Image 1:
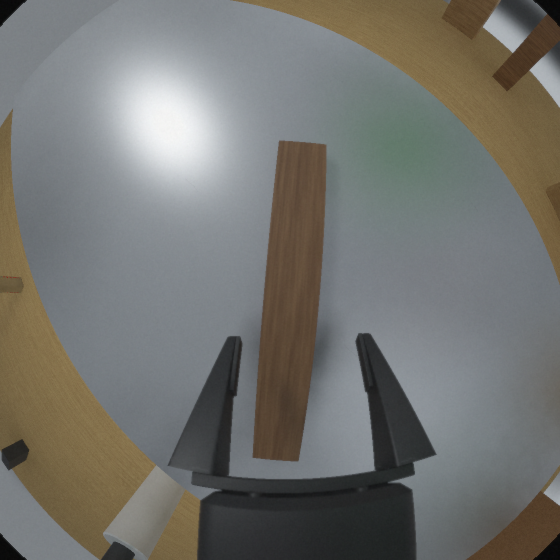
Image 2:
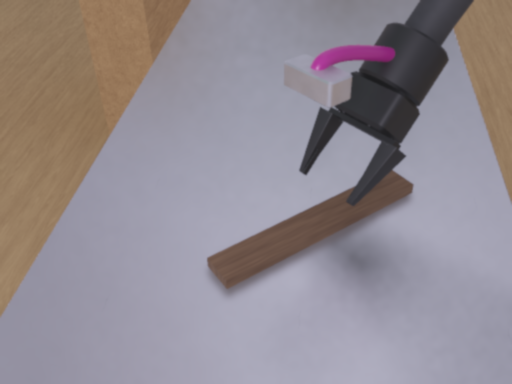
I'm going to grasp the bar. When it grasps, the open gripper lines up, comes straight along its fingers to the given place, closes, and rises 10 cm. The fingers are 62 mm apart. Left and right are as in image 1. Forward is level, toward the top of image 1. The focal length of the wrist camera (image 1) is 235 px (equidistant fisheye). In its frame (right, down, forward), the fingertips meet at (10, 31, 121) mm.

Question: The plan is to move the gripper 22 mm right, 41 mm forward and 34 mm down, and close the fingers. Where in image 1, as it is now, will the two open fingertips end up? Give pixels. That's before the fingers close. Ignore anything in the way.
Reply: (283, 268) and (371, 267)

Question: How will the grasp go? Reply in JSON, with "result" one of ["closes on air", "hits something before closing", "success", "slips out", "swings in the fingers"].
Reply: {"result": "hits something before closing"}
